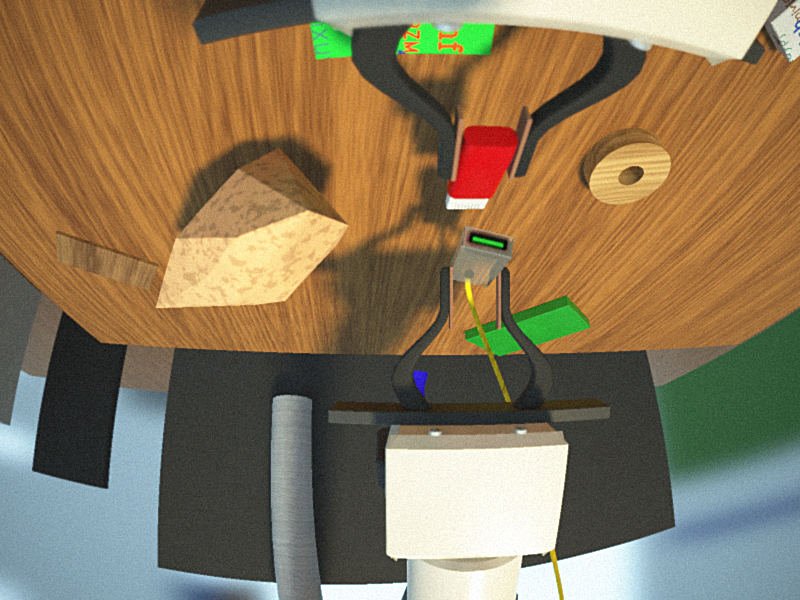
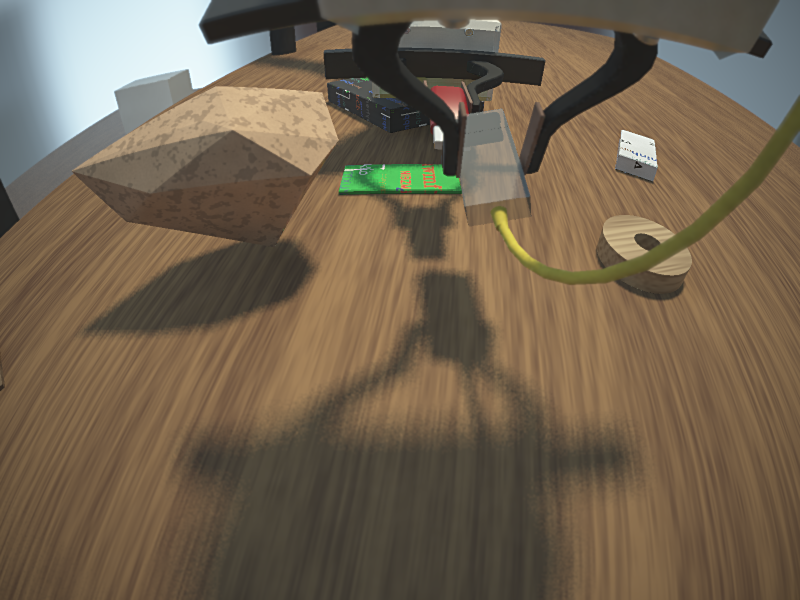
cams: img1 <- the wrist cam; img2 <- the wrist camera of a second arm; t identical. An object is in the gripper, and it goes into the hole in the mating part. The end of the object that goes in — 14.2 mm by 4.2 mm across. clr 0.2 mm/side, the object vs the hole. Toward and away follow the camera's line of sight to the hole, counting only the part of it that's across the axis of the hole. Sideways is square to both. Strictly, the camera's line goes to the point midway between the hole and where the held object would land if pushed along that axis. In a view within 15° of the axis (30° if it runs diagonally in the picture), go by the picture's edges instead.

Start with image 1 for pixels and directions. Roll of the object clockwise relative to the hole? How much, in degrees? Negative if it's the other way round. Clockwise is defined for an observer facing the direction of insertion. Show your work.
Across its tip, its midline runs from x=445, y=204 to x=483, y=203
Matched to the hole, that would run from x=446, y=199 to x=483, y=208
So it's rolled about 16° anticlockwise
Answer: -16
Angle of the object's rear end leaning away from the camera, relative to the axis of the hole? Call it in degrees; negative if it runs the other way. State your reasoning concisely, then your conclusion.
If it were straight, the object would be seen about 27° from end-on
It's seen about 29° from end-on
Its rear end leans 29 - 27 = 2° further from the camera, so its tip points nearer to the camera
Answer: +2
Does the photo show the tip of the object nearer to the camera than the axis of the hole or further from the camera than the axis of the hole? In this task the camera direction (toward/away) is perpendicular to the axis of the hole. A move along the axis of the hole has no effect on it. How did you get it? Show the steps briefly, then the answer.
Image 1: tip at x=465, y=203, hole at x=488, y=241
Image 2: tip at x=452, y=146, hole at x=478, y=121
Let g be the gap along the axis, d the offset away from image 1's camera, and s the offset to the right in image 1
s ≈ -13.3 mm
In image 1 it looks 7.6 mm out along the axis: 0.4 g + 0.91 d + 0.1 s = 7.6
In image 2 it looks -7.0 mm out along the axis: 0.58 g - 0.8 d + 0.13 s = -7.0
Solving: g = 2.8 mm, d = 8.6 mm
Answer: further
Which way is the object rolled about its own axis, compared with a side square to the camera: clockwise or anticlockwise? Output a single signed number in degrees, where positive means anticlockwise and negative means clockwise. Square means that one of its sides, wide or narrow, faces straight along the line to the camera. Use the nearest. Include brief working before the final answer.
Across its tip, its midline runs from x=445, y=204 to x=483, y=203
Square to the camera, that would run from x=447, y=196 to x=483, y=211
So it's rolled about 26° anticlockwise
Answer: +26
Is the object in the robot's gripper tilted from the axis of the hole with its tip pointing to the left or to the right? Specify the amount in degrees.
left, 1 deg
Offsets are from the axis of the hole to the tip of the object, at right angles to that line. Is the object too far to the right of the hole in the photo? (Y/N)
N
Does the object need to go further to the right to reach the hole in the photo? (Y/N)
Y
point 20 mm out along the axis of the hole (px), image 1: x=500, y=219
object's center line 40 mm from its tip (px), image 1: x=489, y=141
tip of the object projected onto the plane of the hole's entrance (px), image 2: x=453, y=150
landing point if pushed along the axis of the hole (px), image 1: x=464, y=207
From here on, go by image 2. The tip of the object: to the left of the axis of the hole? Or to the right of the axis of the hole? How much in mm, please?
left, 11.0 mm
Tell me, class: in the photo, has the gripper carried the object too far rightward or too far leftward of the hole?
It has carried it too far leftward.
